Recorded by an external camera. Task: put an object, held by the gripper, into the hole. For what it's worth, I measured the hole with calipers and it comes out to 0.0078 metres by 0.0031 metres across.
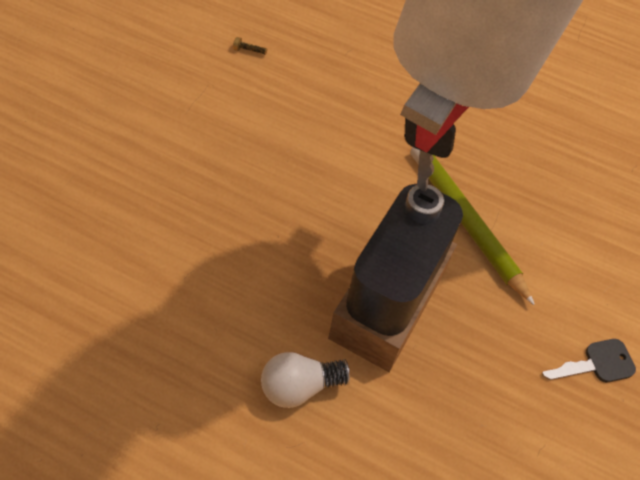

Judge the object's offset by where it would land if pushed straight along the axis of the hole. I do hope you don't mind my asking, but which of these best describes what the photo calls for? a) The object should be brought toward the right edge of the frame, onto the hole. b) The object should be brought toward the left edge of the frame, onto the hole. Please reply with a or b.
a
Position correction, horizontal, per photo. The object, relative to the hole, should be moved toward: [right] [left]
Right
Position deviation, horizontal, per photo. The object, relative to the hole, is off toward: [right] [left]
Left
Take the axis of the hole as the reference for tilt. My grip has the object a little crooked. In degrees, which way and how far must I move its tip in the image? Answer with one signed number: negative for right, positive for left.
8°
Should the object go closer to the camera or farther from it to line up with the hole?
Closer
